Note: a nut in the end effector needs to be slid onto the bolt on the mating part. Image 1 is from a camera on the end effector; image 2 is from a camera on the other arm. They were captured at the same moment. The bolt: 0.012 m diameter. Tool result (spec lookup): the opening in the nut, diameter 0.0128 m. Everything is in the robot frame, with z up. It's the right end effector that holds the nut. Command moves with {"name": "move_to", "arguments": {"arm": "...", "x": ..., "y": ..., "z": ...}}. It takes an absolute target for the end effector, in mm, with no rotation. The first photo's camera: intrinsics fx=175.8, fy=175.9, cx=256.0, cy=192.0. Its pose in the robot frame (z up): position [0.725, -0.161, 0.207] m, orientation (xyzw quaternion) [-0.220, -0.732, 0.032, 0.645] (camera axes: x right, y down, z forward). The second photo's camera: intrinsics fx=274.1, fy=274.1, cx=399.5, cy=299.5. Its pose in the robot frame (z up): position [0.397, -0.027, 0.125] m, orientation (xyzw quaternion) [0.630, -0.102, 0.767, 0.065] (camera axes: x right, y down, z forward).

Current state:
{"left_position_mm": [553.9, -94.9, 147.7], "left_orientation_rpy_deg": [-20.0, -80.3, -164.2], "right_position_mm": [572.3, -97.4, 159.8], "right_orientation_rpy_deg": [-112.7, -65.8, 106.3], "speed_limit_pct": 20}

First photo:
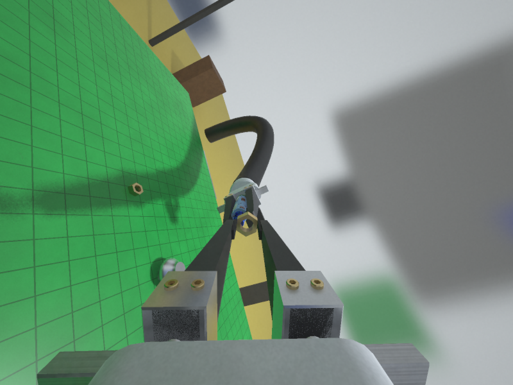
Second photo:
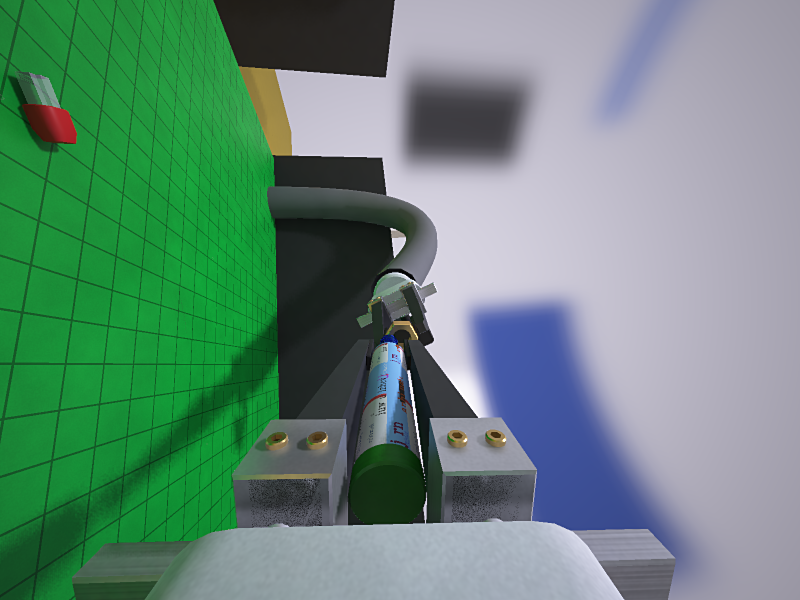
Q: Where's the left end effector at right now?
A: [553.9, -94.9, 147.7]
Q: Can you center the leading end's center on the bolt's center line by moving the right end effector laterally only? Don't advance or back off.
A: {"name": "move_to", "arguments": {"arm": "right", "x": 573.6, "y": -99.1, "z": 151.0}}
